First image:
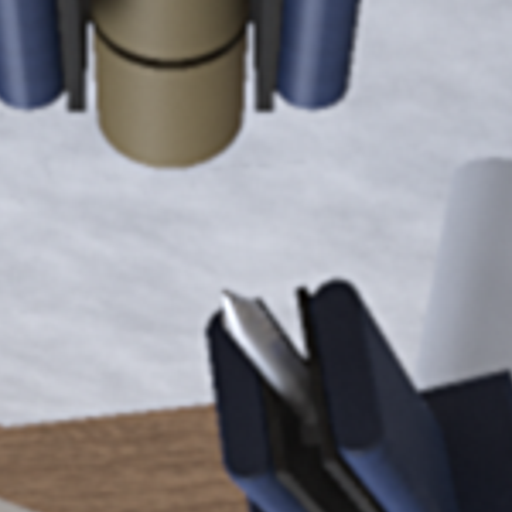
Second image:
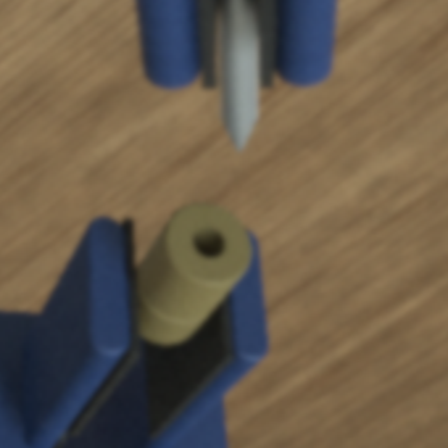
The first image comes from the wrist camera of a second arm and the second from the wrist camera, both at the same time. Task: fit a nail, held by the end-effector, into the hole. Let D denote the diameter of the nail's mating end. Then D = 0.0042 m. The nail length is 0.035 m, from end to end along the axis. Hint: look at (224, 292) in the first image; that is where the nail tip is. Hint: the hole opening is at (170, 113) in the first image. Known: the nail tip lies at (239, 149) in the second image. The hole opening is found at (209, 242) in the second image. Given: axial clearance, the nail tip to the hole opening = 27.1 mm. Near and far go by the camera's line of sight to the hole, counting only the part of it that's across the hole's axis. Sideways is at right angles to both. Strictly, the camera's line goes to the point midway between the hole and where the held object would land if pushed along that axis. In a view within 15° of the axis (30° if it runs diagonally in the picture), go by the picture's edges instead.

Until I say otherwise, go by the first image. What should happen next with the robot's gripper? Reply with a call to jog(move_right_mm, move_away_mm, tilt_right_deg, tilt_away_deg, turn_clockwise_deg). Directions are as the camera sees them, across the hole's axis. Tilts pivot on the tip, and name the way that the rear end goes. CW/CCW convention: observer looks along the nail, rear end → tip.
jog(-5.5, 0.7, -20, -9, 0)
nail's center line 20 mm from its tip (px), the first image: (280, 364)
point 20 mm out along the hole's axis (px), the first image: (170, 245)
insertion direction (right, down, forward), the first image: [0.00, -0.56, -0.83]
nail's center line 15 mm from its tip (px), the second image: (237, 67)
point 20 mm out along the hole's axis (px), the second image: (259, 175)
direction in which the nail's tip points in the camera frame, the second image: [0.02, 0.55, 0.84]
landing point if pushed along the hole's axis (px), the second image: (172, 245)
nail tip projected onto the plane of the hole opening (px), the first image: (233, 121)

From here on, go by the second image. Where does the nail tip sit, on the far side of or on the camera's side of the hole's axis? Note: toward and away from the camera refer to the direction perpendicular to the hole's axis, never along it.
camera's side

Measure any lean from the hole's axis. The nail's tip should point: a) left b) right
a

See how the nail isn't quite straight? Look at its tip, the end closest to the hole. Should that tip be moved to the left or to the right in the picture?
Left
